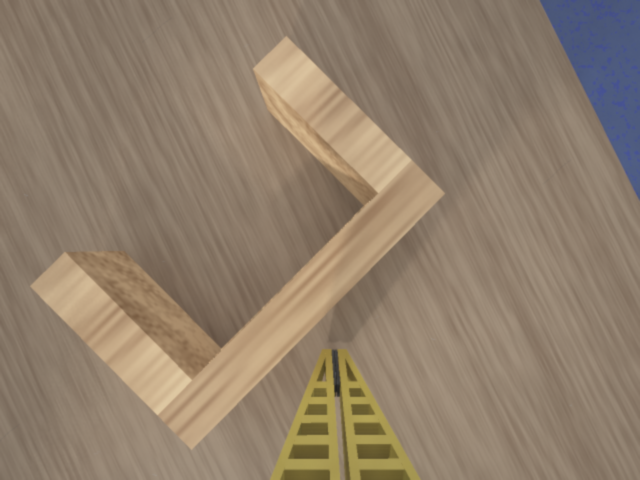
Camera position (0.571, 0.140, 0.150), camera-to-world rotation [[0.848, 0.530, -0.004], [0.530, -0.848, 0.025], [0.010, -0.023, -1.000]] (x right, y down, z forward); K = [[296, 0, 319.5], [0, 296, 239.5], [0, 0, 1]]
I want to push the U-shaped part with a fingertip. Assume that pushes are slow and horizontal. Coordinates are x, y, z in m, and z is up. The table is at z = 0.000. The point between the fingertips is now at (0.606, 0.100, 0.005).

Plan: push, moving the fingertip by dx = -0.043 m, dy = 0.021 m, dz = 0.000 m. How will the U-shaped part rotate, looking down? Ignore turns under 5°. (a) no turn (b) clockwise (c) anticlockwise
a

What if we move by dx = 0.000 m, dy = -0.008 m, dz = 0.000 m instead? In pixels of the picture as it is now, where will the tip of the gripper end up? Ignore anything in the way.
(325, 368)

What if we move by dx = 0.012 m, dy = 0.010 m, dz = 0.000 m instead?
(366, 350)

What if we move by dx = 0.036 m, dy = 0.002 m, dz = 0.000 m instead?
(399, 392)
